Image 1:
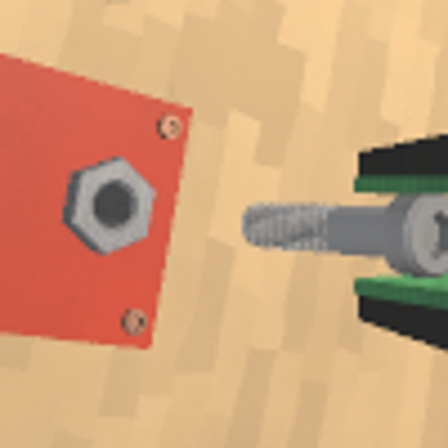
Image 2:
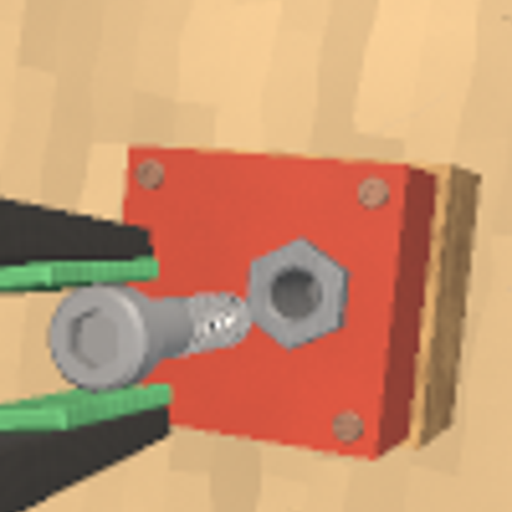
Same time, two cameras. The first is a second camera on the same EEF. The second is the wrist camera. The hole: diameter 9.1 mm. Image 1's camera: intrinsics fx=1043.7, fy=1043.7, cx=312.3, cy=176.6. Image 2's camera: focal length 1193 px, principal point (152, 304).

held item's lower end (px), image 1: (258, 224)
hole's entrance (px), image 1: (115, 205)
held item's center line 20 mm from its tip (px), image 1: (332, 229)
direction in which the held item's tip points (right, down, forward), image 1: [-0.63, 0.00, 0.77]
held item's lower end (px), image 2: (226, 319)
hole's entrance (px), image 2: (292, 294)
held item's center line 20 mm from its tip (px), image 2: (173, 327)
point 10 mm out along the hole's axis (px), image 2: (275, 296)
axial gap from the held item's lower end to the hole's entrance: 45 mm
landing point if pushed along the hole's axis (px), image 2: (313, 306)
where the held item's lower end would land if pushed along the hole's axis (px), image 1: (131, 217)
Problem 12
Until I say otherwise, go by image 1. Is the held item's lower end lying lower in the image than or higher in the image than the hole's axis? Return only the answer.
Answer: lower
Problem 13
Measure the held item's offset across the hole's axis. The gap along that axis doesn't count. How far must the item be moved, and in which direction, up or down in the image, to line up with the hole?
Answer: 2 mm up
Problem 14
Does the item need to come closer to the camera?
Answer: Yes.
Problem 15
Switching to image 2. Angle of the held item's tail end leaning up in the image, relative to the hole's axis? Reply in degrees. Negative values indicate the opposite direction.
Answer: 0
